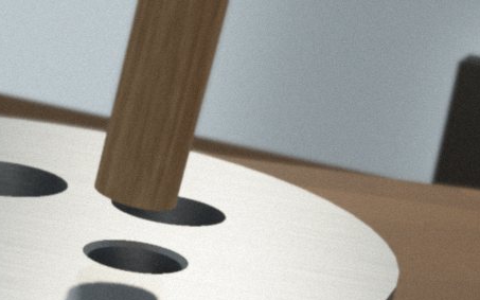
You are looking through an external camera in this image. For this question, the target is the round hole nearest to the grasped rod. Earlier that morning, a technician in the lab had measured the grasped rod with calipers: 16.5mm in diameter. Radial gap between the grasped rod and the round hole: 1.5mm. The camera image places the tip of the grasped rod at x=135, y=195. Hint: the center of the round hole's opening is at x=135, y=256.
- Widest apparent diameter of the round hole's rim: 96 px
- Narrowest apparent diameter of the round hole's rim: 28 px
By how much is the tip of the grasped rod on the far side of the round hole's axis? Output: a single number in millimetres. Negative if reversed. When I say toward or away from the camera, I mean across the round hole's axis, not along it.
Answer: -4.4
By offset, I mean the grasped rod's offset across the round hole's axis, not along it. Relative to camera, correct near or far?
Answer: Far
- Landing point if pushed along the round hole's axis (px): x=125, y=261
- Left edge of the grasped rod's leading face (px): x=94, y=185
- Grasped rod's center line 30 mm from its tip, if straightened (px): x=157, y=40
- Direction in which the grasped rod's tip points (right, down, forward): [-0.24, 0.90, 0.36]
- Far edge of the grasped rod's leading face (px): x=137, y=184
